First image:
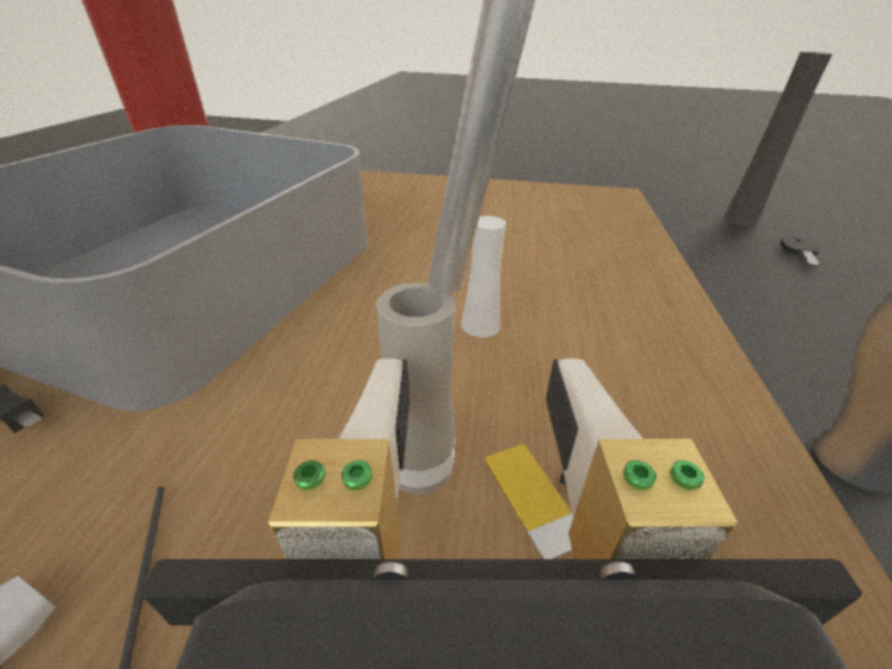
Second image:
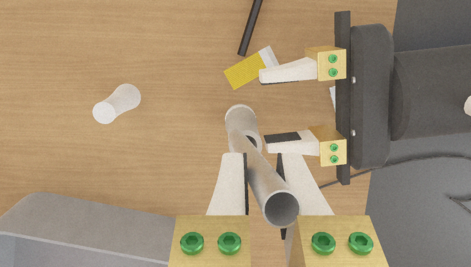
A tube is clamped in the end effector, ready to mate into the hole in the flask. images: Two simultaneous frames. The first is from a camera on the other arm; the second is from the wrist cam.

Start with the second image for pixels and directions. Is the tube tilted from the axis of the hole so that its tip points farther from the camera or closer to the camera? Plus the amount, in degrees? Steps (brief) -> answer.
Tip at (236, 136)
50 mm back along its center line: (245, 150)
If it were straight, that would be at (240, 168)
The difference has a component of 15.9 px closer to the camera
At about 1.98 px/mm, that's 15.9 / 1.98 = 8.0 mm
Its tail end leans asin(8.0 / 50) = 9° that way, so its tip points farther from the camera
So: 9° farther
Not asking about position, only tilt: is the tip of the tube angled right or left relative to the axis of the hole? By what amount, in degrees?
4° left
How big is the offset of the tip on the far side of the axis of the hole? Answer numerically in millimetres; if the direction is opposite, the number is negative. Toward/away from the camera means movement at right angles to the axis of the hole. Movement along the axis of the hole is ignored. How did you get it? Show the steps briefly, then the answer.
The second image: tip at (236, 136), hole at (245, 146)
The first image: tip at (445, 282), hole at (416, 301)
Let g be the gap along the axis, d the offset away from the second image's camera, and s the offset to the right in the second image
s ≈ -4.6 mm
In the second image it looks -6.7 mm out along the axis: 0.33 g + 0.94 d + 0.03 s = -6.7
In the first image it looks 5.1 mm out along the axis: 0.84 g + 0.01 d - 0.54 s = 5.1
Solving: g = 3.2 mm, d = -8.1 mm
So: -8.1
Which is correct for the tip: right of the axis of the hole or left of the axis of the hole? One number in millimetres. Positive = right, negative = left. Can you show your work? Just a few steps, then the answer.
Tip at (236, 136), hole at (245, 146)
Gap along the axis ≈ 3.1 mm
Pushed straight in, it lands at (236, 135)
Its miss has a component of 7.3 px left
Scale that way ≈ 1.6 px/mm
Offset = 7.3 / 1.6 = 4.6 mm
So: -4.6
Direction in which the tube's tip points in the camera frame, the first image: [-0.19, 0.74, 0.64]
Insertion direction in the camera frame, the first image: [-0.02, 0.80, 0.61]
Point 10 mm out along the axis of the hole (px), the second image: (246, 151)
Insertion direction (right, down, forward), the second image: [-0.04, -0.29, 0.96]
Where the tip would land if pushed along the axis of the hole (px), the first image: (444, 292)
